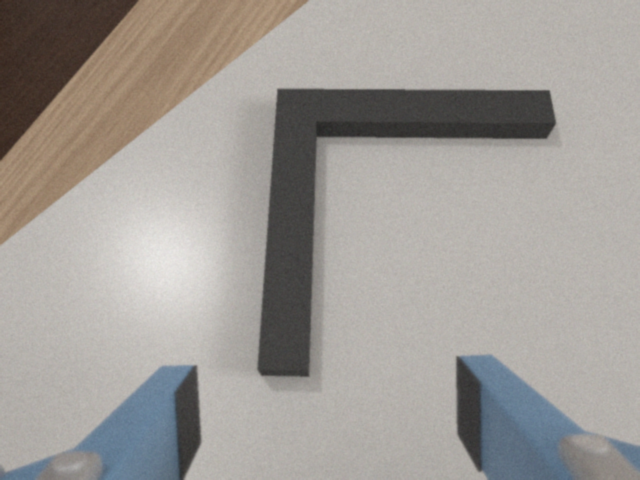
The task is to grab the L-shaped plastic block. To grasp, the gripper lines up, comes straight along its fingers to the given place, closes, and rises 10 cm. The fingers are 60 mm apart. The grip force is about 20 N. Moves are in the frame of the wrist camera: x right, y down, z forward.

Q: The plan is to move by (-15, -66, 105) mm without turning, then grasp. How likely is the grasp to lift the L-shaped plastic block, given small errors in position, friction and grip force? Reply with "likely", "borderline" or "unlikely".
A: borderline

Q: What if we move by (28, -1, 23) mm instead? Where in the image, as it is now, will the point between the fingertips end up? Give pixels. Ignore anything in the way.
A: (427, 371)
